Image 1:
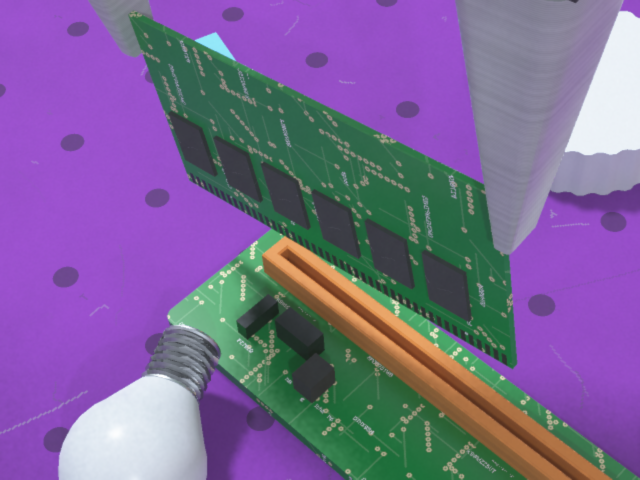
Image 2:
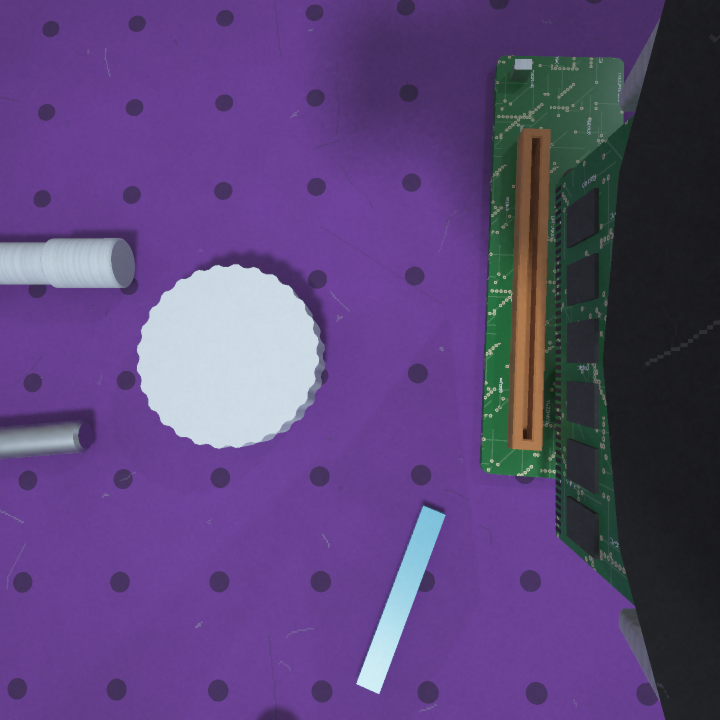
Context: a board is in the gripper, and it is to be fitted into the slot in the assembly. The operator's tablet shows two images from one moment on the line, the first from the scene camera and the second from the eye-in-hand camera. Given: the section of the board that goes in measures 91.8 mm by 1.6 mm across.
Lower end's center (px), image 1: x=338, y=264
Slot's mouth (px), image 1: x=432, y=364
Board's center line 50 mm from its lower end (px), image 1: x=296, y=95
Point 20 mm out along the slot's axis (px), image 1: x=435, y=311
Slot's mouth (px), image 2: x=532, y=283
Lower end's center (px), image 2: x=558, y=360
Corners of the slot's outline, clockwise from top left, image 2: x=532, y=141, x=540, y=141, x=532, y=434, x=523, y=434
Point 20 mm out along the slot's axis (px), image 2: x=553, y=263
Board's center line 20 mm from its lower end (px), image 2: x=592, y=360
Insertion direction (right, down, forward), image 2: [0.06, 0.11, 0.99]
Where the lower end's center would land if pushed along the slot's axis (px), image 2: x=539, y=366
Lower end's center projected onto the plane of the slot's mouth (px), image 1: x=341, y=308
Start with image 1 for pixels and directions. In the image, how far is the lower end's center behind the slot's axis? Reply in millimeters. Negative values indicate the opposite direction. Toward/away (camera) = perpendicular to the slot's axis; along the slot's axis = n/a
15
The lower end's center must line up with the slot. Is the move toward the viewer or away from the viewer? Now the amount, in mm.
Toward, 15 mm
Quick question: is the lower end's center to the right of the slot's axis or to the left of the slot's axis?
Left
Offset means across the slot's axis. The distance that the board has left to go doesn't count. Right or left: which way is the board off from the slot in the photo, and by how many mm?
Left, 20 mm
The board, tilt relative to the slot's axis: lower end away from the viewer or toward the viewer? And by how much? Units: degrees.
Toward, 2 degrees
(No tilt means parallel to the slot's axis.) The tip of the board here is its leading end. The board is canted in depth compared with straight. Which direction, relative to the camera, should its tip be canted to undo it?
Away from the camera
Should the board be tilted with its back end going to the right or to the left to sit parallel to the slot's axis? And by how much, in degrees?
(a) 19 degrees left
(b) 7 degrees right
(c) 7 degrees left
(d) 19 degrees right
b
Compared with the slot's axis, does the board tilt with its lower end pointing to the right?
Yes
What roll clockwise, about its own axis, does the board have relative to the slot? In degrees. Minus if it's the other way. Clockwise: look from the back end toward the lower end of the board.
-4
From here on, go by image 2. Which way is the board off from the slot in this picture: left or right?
right
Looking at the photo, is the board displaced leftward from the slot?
No
